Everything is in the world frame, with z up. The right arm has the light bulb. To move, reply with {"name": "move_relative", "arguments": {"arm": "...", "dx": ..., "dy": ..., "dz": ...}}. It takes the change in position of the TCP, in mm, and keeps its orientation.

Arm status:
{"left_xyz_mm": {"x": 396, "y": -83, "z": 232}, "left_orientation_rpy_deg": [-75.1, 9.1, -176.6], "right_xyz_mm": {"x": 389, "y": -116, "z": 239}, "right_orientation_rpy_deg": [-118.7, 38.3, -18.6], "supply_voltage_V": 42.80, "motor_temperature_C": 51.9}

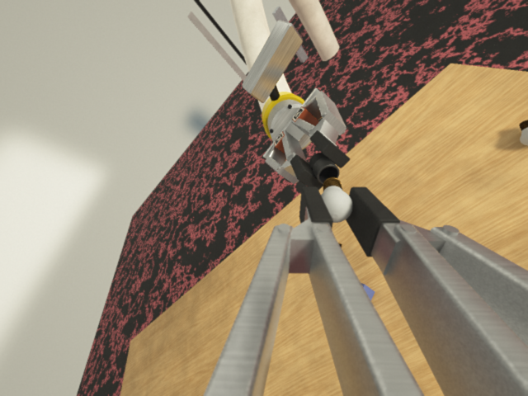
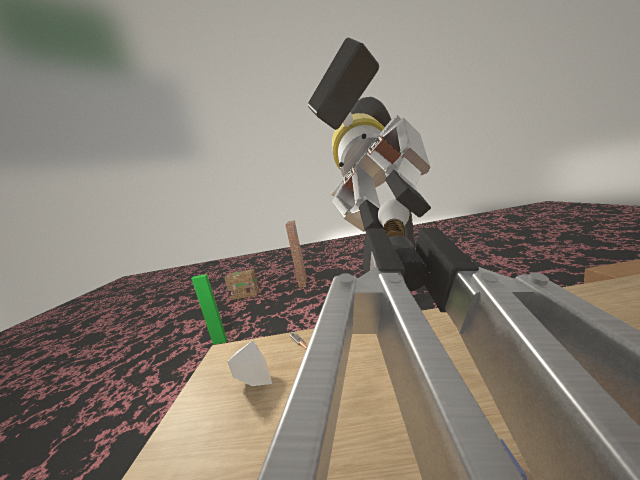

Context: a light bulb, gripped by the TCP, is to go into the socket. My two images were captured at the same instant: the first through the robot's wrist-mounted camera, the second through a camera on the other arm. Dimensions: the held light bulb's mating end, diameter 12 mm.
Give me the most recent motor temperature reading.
51.9 C

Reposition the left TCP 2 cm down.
{"name": "move_relative", "arguments": {"arm": "left", "dx": 0, "dy": 0, "dz": -20}}
